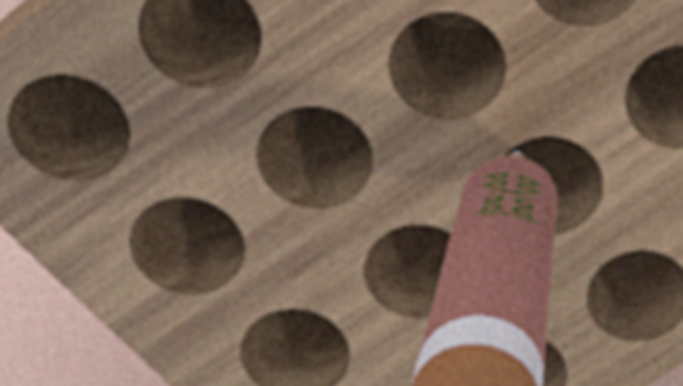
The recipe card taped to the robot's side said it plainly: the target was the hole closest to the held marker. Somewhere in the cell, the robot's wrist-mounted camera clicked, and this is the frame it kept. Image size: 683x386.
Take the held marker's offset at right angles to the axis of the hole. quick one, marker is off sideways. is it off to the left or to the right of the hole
to the left

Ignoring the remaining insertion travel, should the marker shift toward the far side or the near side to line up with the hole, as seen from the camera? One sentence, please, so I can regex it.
It should shift toward the far side.

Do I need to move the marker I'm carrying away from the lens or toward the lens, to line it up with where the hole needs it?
I need to move it away from the lens.

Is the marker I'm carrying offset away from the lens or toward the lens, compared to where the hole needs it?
It's offset toward the lens.

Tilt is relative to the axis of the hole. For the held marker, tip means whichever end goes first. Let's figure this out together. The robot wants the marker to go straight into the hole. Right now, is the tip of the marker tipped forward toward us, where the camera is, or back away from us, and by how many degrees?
Back away from us, 4 degrees.

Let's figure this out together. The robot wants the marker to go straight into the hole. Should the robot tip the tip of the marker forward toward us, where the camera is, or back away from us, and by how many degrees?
Forward toward us, 4 degrees.

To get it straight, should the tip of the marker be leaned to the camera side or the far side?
Lean it 4° to the camera side.

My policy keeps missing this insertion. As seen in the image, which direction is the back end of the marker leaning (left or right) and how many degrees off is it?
Left, 3 degrees
